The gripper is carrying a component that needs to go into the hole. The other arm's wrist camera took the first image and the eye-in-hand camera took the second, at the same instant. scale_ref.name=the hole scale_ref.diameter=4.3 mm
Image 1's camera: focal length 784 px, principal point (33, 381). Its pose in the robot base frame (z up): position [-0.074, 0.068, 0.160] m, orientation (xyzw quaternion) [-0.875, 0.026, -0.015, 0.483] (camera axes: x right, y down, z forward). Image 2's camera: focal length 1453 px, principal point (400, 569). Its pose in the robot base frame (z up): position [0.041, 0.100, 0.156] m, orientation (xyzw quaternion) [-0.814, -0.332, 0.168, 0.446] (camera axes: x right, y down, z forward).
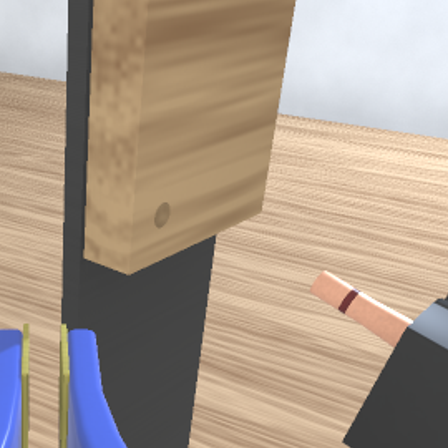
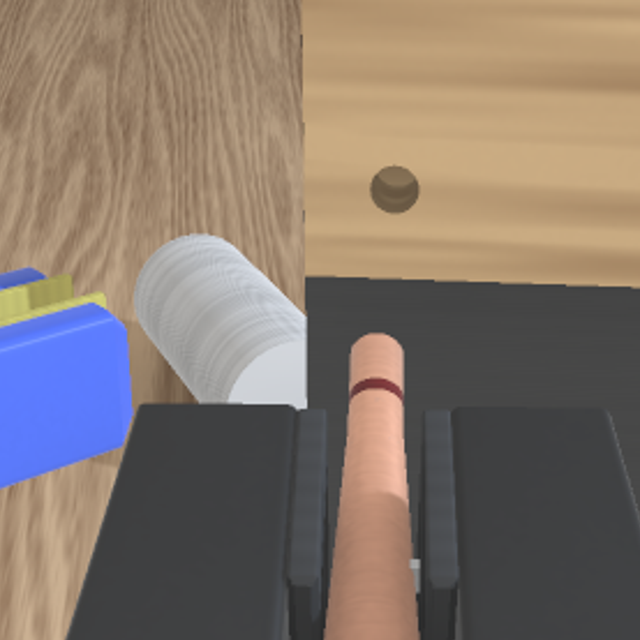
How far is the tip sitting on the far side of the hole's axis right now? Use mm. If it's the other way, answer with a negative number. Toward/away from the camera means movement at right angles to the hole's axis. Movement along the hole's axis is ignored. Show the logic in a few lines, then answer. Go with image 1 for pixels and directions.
Image 1: tip at (317, 281), hole at (162, 215)
Image 2: tip at (376, 352), hole at (394, 189)
Let g be the gap along the axis, d the offset away from image 1's camera, and s the offset downward in image 1
s ≈ 2.5 mm
In image 1 it looks 24.5 mm out along the axis: 0.84 g + 0.54 d - 0.01 s = 24.5
In image 2 it looks 0.1 mm across the axis (right is positive): 0.94 d - 0.33 s = 0.1
Solving: g = 28.6 mm, d = 1.0 mm
Answer: 1.0
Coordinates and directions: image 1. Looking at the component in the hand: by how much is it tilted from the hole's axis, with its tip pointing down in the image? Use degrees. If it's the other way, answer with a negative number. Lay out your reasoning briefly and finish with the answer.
Tip at (317, 281)
10 mm back along its center line: (378, 318)
If it were straight, that would be at (384, 303)
The difference has a component of 17.0 px down in the image
At about 7.34 px/mm, that's 17.0 / 7.34 = 2.3 mm
Its back end leans asin(2.3 / 10) = 13° that way, so its tip points up in the image
Answer: -13
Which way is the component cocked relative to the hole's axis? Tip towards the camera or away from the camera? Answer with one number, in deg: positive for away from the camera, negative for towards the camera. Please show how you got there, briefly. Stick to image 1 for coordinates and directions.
If it were straight, the component would be seen about 69° from end-on
It's seen about 78° from end-on
Its back end leans 78 - 69 = 9° away from the camera, so its tip points towards the camera
Answer: -9
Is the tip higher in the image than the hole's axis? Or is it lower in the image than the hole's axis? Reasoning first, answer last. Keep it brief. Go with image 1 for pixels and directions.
Tip at (317, 281), hole at (162, 215)
Gap along the axis ≈ 28.5 mm
Pushed straight in, it lands at (160, 230)
Its miss has a component of 15.1 px down in the image
Scale that way ≈ 6.15 px/mm
Offset = 15.1 / 6.15 = 2.5 mm
Answer: lower
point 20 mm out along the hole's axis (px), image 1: (269, 248)
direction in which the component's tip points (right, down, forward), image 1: [-0.71, -0.58, 0.41]
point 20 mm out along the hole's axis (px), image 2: (384, 274)
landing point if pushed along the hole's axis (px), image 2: (392, 218)
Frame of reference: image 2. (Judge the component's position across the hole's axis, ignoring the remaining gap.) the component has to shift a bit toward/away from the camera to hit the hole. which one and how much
toward, 2.6 mm
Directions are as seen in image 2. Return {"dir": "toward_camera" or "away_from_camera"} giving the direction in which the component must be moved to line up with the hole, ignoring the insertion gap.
{"dir": "toward_camera"}
